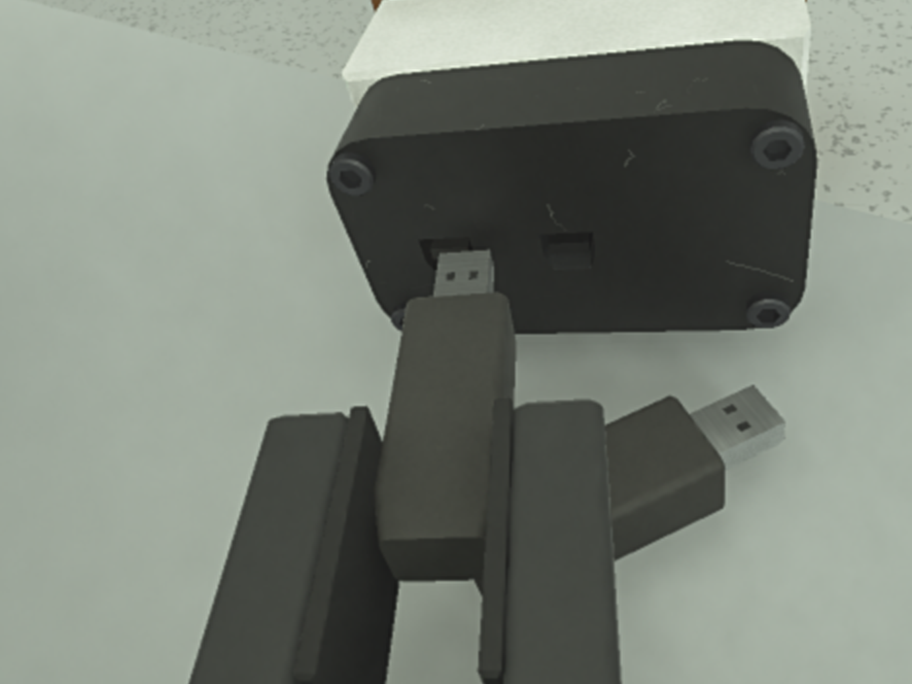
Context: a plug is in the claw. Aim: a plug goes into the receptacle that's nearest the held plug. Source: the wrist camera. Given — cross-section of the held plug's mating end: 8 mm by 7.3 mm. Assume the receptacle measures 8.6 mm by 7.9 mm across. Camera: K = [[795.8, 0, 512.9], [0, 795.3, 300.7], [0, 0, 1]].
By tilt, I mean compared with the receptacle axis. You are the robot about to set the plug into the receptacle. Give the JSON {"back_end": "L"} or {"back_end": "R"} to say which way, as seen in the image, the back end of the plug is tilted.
{"back_end": "R"}
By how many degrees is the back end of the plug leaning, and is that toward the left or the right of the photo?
6°, toward the right.
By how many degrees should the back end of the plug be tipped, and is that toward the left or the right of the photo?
6°, toward the left.
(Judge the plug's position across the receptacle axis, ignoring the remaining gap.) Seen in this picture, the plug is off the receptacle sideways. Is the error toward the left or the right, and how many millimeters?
Toward the right, 3.5 mm
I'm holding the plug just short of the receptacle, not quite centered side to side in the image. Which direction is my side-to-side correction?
Leftward.
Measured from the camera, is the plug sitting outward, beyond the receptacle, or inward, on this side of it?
Inward
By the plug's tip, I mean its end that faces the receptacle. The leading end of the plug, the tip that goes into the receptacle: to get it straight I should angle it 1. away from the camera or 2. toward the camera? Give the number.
2
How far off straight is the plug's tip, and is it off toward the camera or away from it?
3°, away from the camera
